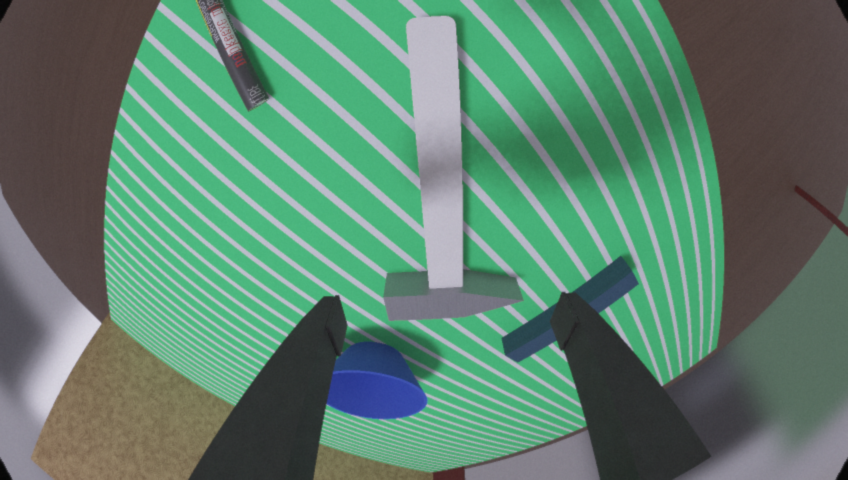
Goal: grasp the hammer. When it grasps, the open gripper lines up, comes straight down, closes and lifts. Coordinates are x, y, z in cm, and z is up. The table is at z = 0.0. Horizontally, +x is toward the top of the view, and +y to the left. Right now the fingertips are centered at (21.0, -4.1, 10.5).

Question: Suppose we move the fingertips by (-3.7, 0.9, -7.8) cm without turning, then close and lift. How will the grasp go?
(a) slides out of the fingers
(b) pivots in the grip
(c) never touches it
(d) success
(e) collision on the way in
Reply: c

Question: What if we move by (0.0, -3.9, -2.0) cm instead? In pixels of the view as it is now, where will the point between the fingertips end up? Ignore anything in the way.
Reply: (536, 275)

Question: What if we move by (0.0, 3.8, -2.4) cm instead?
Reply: (364, 270)

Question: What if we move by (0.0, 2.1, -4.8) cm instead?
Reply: (403, 240)

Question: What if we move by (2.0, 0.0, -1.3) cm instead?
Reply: (453, 247)
